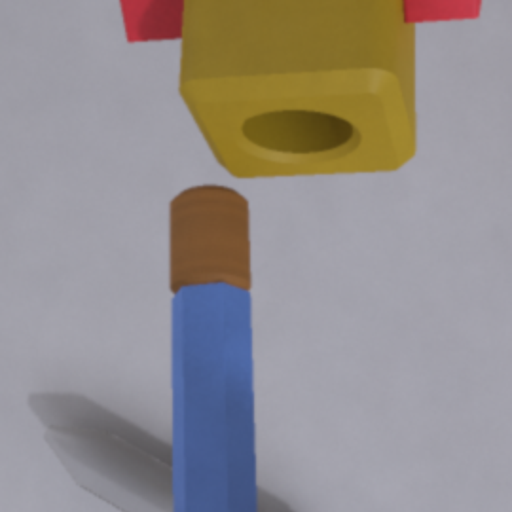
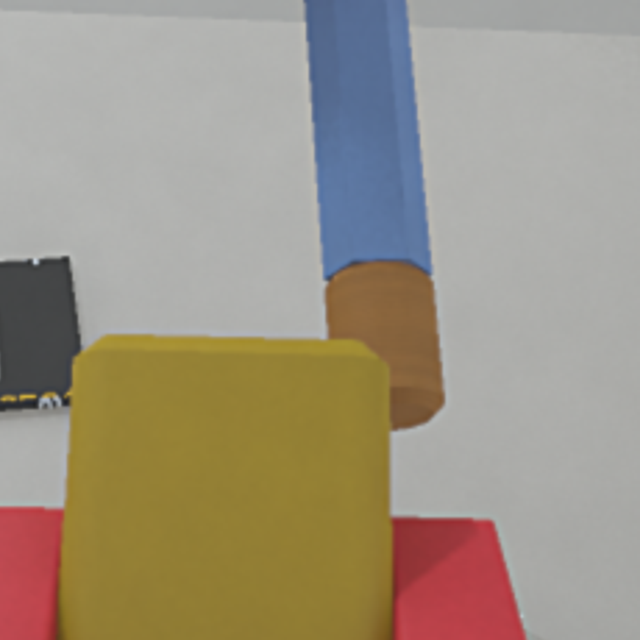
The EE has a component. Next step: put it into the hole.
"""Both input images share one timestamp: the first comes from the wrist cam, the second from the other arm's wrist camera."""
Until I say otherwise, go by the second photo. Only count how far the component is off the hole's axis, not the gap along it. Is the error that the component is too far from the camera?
Yes
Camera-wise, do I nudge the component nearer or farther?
nearer
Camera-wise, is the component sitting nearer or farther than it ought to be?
farther
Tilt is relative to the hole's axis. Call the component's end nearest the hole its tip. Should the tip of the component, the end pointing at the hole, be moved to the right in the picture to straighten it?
No
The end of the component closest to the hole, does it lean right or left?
It leans right.
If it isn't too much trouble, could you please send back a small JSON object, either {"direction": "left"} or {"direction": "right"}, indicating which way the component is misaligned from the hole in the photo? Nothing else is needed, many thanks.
{"direction": "right"}
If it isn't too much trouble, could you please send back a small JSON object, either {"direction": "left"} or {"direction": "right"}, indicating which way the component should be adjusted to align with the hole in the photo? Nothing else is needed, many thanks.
{"direction": "left"}
